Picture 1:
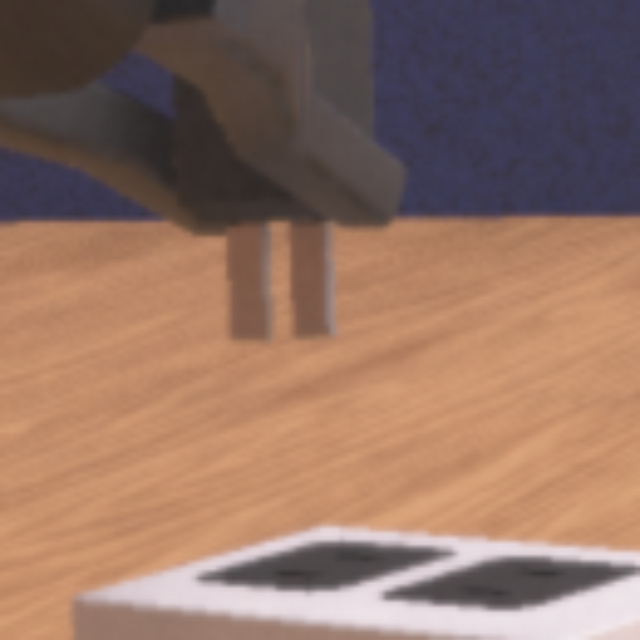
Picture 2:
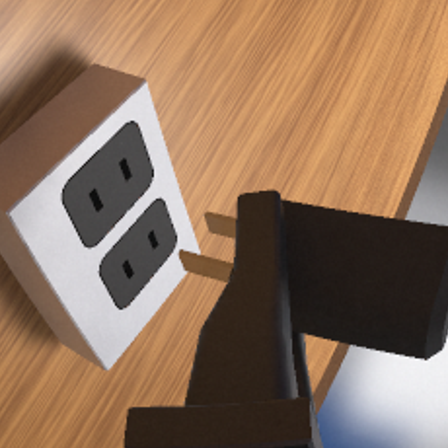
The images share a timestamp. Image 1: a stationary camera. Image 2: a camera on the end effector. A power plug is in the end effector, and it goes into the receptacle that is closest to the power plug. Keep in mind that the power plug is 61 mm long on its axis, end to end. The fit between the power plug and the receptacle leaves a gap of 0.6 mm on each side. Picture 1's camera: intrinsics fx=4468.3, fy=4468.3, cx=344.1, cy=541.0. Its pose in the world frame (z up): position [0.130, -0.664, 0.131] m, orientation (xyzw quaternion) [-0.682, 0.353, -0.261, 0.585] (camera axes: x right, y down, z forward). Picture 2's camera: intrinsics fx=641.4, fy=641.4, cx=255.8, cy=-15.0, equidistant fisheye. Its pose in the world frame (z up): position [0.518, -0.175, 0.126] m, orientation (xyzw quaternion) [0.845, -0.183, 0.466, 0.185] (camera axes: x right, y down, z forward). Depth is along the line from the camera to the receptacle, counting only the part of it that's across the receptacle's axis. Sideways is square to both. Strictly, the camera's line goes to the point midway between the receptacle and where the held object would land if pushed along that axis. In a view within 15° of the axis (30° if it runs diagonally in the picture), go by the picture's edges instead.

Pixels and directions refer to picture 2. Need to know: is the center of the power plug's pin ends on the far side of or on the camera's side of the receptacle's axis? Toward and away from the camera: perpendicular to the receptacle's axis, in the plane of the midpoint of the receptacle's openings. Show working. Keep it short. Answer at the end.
Picture 2: tip at (194, 240), receptacle at (111, 185)
Picture 1: tip at (283, 340), receptacle at (325, 565)
Let g be the gap along the axis, d the offset away from picture 2's camera, and s the offset downward in picture 2
s ≈ 4.6 mm
In picture 2 it looks 23.0 mm out along the axis: 0.8 g + 0.61 d - 0.01 s = 23.0
In picture 1 it looks -3.7 mm across the axis (right is positive): 0.99 d - 0.15 s = -3.7
Solving: g = 31.1 mm, d = -3.0 mm
Answer: Camera's side
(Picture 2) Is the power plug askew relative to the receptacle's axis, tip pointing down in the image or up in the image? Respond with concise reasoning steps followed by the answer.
Tip at (194, 240)
50 mm back along its center line: (403, 285)
If it were straight, that would be at (395, 313)
The difference has a component of 28.7 px up in the image
At about 4.76 px/mm, that's 28.7 / 4.76 = 6.0 mm
Its tail end leans asin(6.0 / 50) = 7° that way, so its tip points down in the image
Answer: Down
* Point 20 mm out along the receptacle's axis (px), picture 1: (316, 418)
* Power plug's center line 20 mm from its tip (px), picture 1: (277, 188)
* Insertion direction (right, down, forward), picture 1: [0.06, 0.98, 0.18]
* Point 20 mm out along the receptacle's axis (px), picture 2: (170, 210)
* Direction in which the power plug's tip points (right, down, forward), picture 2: [-0.89, -0.04, 0.45]
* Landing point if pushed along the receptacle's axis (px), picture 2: (97, 197)
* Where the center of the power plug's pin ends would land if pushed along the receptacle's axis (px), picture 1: (297, 572)
